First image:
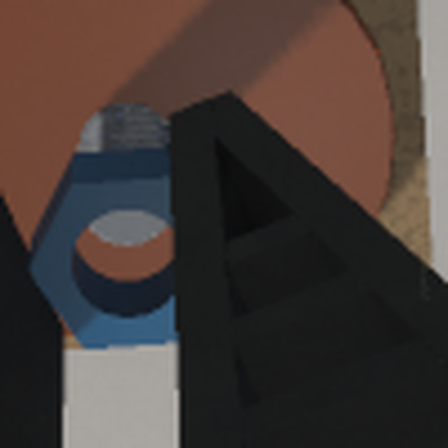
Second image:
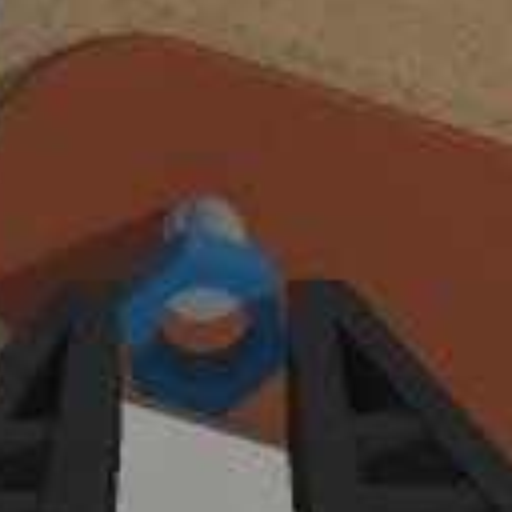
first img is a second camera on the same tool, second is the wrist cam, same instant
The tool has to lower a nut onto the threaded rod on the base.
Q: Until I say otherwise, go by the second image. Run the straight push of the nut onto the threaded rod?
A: Yes. It's lined up and straight, so guide it straight on.
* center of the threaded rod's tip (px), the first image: (127, 200)
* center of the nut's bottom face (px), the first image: (128, 228)
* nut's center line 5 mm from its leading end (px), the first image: (128, 263)
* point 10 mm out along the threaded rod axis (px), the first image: (128, 268)
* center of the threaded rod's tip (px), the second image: (202, 281)
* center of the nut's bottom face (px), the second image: (202, 305)
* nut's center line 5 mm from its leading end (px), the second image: (203, 336)
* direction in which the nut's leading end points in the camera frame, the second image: [-0.03, -0.16, 0.99]
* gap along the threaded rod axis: 4 mm
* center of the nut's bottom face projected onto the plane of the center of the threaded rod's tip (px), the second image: (202, 281)
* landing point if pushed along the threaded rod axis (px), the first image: (127, 199)
